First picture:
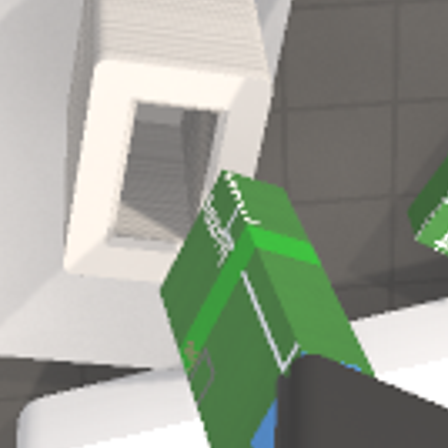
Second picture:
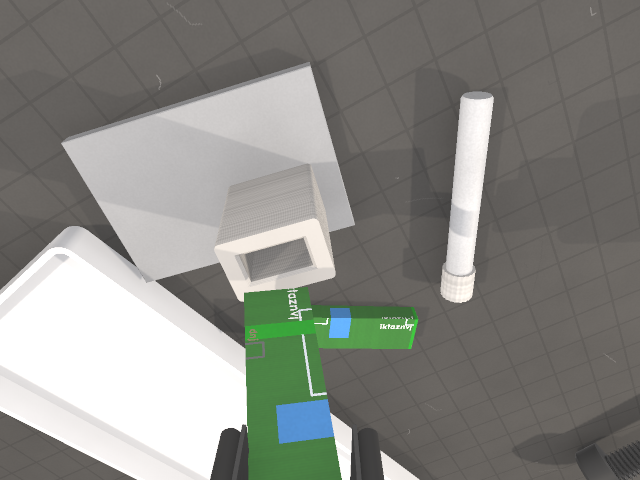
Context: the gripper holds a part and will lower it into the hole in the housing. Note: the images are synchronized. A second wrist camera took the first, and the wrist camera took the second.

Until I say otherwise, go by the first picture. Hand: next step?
Tilt the part's tail end 8 degrees to the left, pivoting on its tip. Turn it 16 degrees anticlockwise, as seen from its tail end. Move the part 0.59 cm to the left and 0.37 cm toward the viewer. Then guide it straight in.
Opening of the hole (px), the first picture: (165, 179)
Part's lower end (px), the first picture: (220, 238)
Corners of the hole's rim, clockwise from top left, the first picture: (137, 106), (219, 116), (192, 248), (113, 240)
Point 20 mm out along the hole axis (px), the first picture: (173, 274)
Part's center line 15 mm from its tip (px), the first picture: (249, 310)
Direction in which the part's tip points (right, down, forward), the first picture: [-0.27, -0.47, 0.84]
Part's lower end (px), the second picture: (276, 299)
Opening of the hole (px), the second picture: (276, 262)
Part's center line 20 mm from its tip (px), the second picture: (282, 356)
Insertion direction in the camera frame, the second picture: [-0.07, -0.52, 0.85]
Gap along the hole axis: 0.86 cm
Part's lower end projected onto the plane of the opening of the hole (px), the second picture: (277, 281)
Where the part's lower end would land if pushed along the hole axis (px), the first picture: (215, 199)
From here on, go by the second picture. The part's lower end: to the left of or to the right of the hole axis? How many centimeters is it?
0.03 cm right
